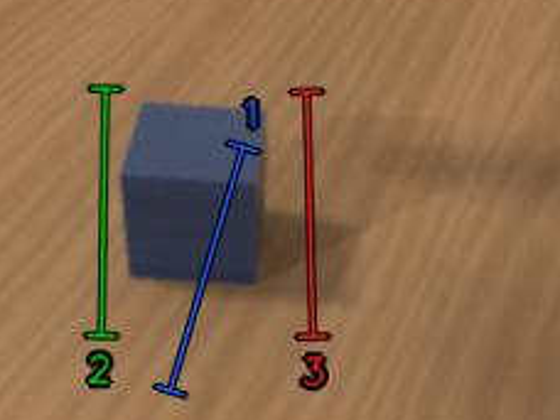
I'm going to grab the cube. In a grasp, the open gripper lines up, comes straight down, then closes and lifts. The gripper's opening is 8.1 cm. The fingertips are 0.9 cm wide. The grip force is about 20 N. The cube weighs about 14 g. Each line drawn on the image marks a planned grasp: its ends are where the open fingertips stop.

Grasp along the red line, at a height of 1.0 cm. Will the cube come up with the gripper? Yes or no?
No
